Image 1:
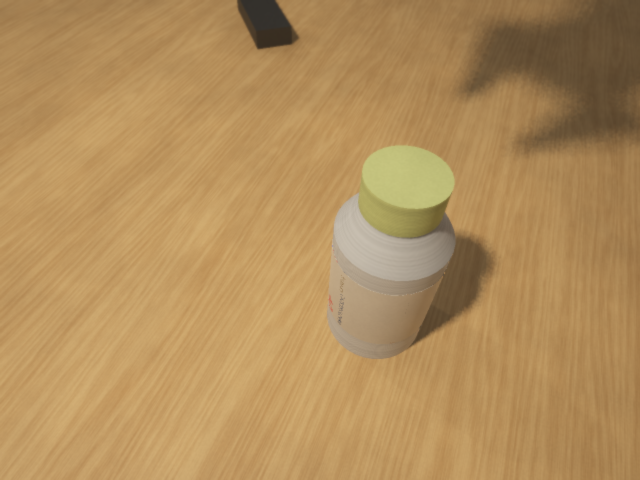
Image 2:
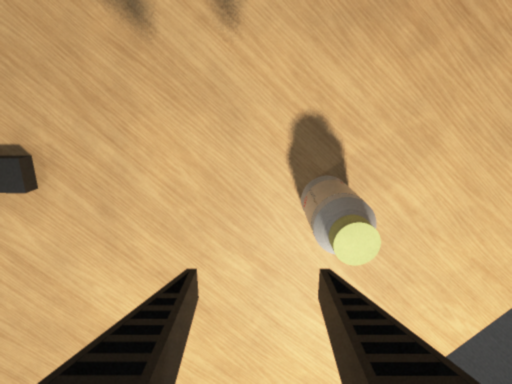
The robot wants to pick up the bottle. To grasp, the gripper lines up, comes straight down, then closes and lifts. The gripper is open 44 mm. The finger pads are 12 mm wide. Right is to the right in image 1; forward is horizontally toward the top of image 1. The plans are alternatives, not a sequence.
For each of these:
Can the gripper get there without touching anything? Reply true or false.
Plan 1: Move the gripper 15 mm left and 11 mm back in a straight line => true
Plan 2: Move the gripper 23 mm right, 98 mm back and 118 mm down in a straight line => false
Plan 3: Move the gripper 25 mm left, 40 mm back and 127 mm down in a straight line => false
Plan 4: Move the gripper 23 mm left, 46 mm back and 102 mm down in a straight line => false
